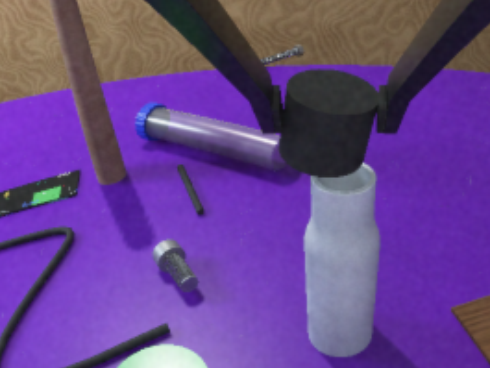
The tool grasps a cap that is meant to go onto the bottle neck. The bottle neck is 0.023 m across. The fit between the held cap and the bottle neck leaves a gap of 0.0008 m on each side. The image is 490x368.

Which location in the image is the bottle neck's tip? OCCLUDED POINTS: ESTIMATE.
(343, 175)

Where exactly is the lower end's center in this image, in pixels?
(321, 152)

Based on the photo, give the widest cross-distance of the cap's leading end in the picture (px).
86 px

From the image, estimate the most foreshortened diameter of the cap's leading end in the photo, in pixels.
48 px

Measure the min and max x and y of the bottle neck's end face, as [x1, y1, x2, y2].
[312, 158, 375, 193]

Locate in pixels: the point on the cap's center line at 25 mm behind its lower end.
(333, 91)

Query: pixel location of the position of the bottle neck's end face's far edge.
(343, 158)

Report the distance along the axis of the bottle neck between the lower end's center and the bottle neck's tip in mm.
9 mm

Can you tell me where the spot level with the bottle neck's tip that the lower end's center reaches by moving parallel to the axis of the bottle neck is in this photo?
(321, 172)

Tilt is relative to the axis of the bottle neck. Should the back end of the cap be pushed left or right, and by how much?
Left, 9°

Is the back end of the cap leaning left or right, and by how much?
Right, 9°

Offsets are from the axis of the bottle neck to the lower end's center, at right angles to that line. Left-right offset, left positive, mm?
8 mm

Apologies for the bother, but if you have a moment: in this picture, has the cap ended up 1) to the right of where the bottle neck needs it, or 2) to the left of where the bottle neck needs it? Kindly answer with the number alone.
2

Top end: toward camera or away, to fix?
away

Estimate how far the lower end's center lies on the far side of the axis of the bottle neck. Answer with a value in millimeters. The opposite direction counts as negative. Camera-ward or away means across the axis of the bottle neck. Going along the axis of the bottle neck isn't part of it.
2
